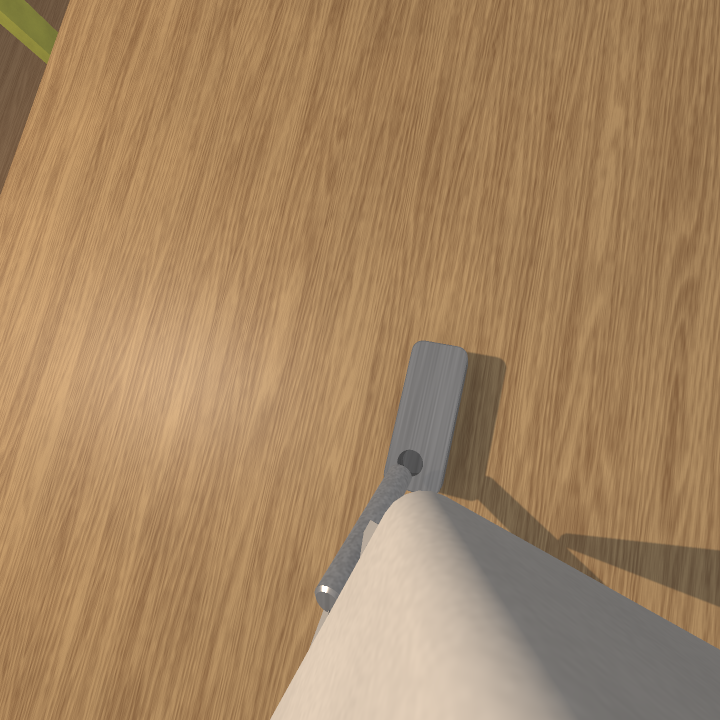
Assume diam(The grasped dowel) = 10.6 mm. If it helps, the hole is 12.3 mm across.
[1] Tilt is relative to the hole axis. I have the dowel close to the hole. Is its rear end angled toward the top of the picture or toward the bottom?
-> Bottom
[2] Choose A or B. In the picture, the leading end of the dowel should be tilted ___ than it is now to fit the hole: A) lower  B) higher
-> A
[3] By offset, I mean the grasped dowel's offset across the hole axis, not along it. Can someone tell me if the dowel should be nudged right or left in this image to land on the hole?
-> It should be nudged right.
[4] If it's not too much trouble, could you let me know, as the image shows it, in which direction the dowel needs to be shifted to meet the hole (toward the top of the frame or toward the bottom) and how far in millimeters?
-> Toward the top of the frame, 3.4 mm
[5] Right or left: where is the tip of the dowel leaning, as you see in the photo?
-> right
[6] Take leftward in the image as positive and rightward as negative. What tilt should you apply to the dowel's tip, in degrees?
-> 11°
